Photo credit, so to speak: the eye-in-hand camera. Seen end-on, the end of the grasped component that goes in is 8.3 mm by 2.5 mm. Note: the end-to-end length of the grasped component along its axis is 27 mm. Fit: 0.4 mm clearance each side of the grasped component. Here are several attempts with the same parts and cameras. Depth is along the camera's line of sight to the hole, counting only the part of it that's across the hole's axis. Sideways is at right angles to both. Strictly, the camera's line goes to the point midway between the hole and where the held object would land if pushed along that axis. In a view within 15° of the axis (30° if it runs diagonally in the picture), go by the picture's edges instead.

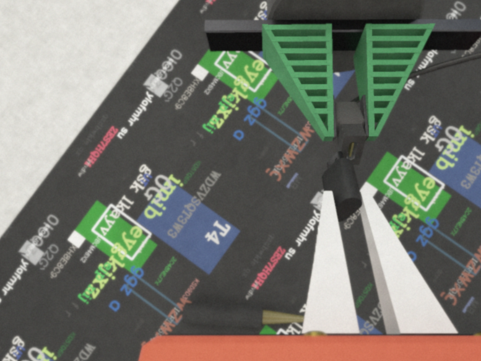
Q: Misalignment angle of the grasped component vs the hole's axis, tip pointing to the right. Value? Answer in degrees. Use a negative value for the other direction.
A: 1
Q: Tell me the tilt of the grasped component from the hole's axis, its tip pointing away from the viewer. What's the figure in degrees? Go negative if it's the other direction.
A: -2
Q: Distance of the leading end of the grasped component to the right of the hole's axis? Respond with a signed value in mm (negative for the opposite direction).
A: -7.1
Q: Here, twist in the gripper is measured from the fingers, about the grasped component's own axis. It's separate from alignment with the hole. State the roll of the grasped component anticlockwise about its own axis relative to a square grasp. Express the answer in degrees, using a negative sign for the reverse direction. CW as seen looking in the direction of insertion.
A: -30
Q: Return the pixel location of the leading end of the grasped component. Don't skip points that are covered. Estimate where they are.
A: (334, 157)
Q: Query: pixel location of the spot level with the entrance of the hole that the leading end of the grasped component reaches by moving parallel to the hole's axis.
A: (334, 157)

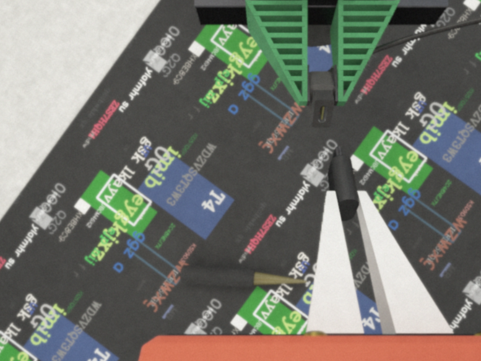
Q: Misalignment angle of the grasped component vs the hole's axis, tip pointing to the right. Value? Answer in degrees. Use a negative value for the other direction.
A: 2
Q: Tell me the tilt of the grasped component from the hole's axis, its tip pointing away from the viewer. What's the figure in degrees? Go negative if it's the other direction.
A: -5
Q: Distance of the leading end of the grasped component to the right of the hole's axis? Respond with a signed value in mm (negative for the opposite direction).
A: 2.5
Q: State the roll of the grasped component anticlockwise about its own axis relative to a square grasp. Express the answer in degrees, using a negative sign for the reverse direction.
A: -1
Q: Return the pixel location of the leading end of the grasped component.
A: (336, 153)
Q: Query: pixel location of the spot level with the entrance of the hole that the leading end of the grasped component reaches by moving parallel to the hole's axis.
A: (328, 113)

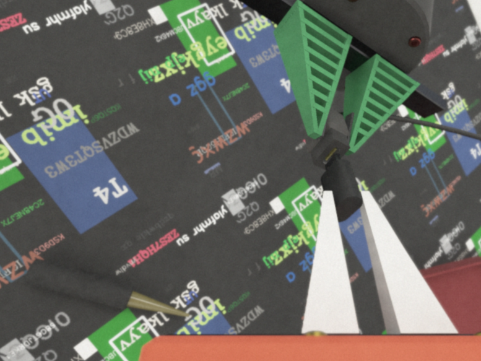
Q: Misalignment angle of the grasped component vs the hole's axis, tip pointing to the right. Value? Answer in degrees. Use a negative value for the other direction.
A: 0
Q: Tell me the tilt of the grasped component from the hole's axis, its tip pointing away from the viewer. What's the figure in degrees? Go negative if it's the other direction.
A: 0
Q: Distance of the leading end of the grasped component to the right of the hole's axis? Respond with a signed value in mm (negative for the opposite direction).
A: -0.1
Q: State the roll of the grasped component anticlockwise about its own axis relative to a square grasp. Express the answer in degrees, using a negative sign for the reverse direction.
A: -31
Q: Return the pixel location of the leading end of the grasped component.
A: (332, 160)
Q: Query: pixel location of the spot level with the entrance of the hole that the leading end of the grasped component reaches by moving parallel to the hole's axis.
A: (331, 156)

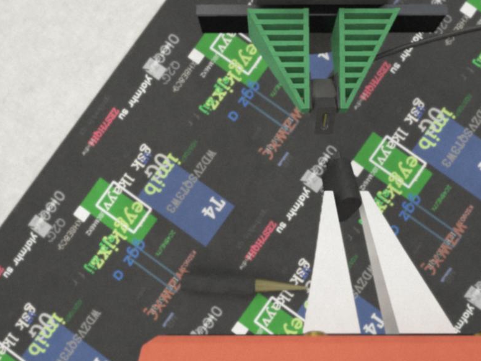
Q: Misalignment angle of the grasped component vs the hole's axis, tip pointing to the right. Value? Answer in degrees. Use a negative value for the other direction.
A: -1
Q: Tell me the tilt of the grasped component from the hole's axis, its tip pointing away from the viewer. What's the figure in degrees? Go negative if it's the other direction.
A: 0
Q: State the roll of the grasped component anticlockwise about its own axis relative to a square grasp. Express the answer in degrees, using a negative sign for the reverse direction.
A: -25
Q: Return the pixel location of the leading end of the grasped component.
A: (332, 158)
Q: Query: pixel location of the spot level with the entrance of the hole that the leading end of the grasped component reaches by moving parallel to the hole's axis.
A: (325, 121)

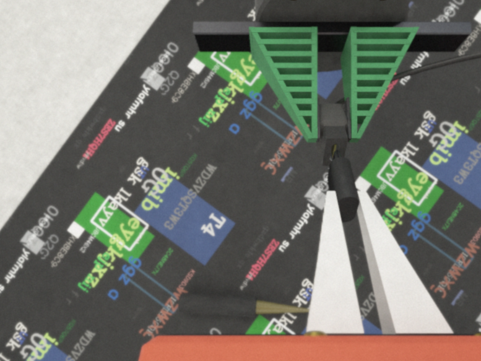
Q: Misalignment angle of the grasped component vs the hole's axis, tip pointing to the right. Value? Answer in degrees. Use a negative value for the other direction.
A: 0
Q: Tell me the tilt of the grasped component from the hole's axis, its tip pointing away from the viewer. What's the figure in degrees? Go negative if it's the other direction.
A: 0
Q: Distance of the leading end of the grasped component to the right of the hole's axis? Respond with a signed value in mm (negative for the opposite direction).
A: 0.0
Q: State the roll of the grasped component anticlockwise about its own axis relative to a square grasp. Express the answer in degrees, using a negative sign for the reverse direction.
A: 0
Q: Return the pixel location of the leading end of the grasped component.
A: (335, 157)
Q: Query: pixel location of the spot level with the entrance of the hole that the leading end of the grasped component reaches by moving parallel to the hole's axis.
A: (334, 152)

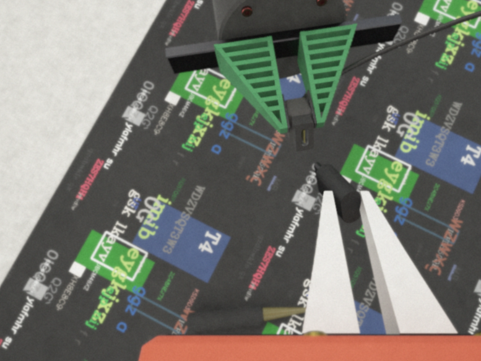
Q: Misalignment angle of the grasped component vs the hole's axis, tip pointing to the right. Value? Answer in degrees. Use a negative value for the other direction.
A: -13
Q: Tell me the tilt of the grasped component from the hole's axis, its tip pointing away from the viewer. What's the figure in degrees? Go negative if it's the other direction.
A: 3
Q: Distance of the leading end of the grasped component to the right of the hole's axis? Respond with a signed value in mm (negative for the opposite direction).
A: 0.0
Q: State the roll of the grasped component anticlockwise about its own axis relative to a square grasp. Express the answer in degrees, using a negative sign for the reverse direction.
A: 14
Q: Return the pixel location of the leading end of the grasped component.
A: (317, 170)
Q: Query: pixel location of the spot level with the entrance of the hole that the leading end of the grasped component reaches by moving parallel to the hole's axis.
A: (304, 137)

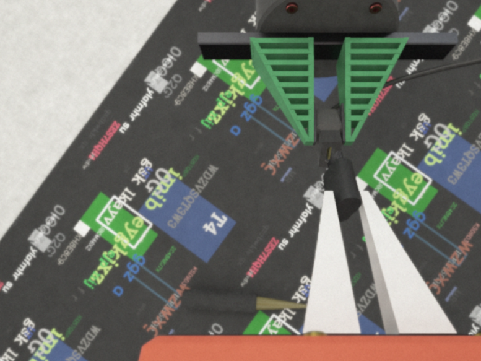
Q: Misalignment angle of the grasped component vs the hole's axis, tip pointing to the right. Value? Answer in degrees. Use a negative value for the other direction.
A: 0
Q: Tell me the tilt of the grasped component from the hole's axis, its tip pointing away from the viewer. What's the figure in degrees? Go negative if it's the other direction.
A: 0
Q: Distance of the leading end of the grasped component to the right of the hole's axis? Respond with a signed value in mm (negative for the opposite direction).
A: 1.6
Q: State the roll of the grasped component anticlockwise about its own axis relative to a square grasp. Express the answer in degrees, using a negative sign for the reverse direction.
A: -24
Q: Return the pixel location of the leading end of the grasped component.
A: (334, 157)
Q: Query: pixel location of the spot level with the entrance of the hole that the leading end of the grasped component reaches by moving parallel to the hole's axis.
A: (331, 142)

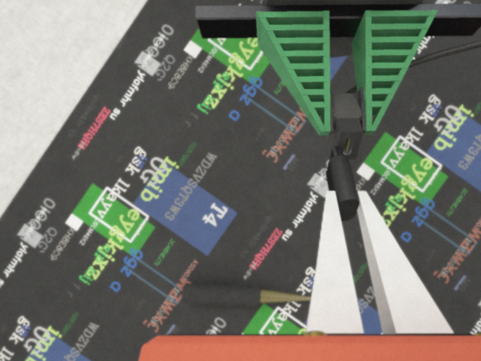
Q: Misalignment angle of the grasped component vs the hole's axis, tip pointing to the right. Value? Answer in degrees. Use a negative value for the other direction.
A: 0
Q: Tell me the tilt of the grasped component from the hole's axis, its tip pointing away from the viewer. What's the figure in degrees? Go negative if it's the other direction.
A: -4
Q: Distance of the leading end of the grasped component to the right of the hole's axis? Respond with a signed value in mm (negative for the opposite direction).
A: -5.9
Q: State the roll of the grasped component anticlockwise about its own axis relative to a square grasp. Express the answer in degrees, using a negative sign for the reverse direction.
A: 0
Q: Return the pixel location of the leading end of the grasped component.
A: (334, 153)
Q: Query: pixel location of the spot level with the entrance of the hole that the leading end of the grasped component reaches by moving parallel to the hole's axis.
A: (333, 152)
